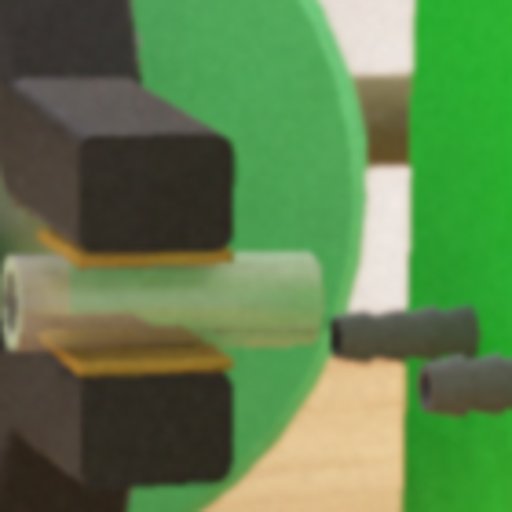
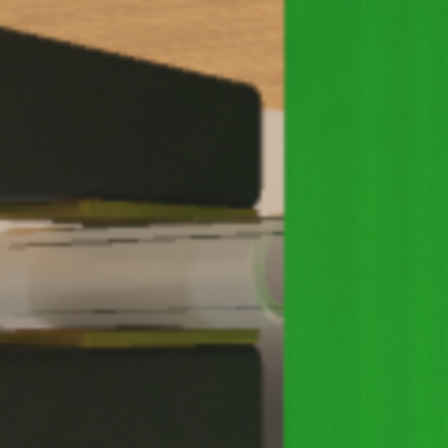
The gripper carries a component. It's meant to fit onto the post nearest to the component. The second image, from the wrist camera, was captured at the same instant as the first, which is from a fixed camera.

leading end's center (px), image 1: (312, 299)
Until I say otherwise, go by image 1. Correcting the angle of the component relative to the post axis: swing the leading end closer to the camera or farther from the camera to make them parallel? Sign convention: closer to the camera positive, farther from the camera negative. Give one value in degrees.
1
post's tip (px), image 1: (335, 337)
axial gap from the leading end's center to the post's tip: 2.1 mm
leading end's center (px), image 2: (292, 269)
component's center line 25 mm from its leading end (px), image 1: (14, 302)
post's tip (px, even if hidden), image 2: (315, 219)
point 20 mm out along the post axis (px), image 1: (100, 346)
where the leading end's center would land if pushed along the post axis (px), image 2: (316, 269)
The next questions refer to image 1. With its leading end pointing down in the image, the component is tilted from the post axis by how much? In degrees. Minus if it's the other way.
1
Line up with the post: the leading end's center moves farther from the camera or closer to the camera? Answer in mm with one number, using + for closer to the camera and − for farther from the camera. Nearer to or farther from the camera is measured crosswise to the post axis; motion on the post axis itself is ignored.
-0.7
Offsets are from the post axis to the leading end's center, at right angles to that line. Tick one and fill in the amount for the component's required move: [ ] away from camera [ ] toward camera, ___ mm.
Away from camera, 0.7 mm
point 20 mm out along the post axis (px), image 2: (92, 224)
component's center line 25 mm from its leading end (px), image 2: (24, 279)
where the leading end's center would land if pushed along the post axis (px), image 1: (336, 298)
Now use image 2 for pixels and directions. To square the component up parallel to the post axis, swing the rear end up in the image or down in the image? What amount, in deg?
up, 1 degree
